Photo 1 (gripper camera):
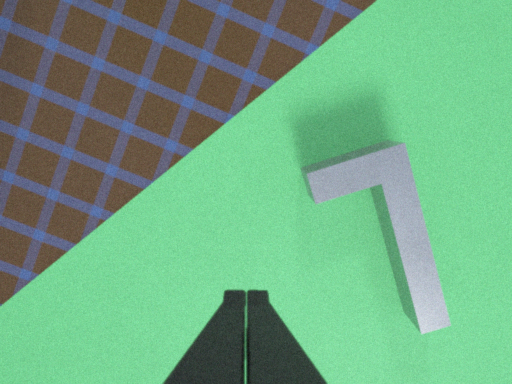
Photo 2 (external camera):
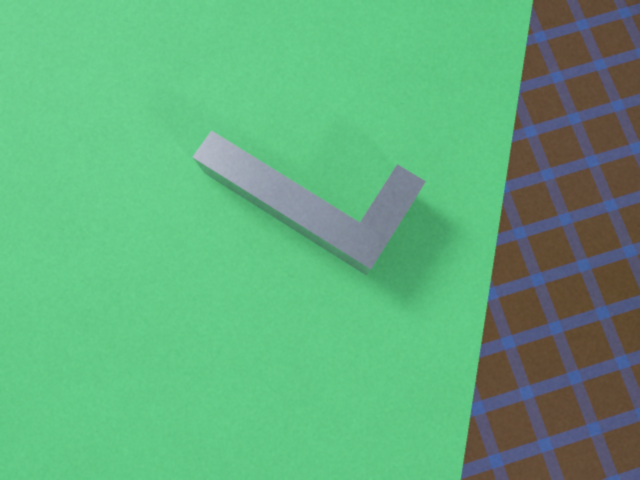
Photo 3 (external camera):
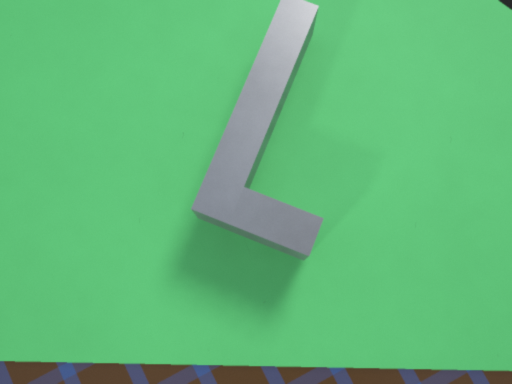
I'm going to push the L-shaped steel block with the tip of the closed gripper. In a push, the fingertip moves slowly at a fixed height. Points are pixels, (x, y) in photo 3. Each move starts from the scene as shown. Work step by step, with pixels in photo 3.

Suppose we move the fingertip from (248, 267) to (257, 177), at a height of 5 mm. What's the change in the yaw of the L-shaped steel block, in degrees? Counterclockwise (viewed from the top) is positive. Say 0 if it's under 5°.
Center of mass: (261, 141)
The line of the push goes through the center of mass.
That leaves almost no lever to turn it.
Answer: 0

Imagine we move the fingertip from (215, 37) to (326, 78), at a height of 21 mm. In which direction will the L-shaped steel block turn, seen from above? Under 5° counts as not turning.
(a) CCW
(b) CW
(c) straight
Center of mass: (261, 141)
Looking along the push, its line passes 48 mm left of the center of mass.
Pushing on the left turns it clockwise.
Answer: b

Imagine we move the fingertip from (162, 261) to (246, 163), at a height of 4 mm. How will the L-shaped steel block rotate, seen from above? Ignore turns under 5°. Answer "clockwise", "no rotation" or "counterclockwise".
Center of mass: (261, 141)
Looking along the push, its line passes 1 mm left of the center of mass.
That leaves almost no lever to turn it.
Answer: no rotation

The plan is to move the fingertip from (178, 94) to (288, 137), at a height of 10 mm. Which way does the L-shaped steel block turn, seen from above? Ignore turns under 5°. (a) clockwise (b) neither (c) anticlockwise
Center of mass: (261, 141)
Looking along the push, its line passes 10 mm left of the center of mass.
Pushing on the left turns it clockwise.
Answer: a

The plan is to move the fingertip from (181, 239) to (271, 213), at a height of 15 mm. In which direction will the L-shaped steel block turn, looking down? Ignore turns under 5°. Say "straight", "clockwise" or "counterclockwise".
Center of mass: (261, 141)
Looking along the push, its line passes 42 mm right of the center of mass.
Pushing on the right turns it counterclockwise.
Answer: counterclockwise

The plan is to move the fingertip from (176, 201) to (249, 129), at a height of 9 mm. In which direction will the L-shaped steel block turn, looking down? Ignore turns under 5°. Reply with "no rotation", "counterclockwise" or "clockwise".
Center of mass: (261, 141)
Looking along the push, its line passes 12 mm left of the center of mass.
The fingertip meets that side 68° from head-on, so it slides along it, and the force ends up near the center of mass.
Answer: no rotation
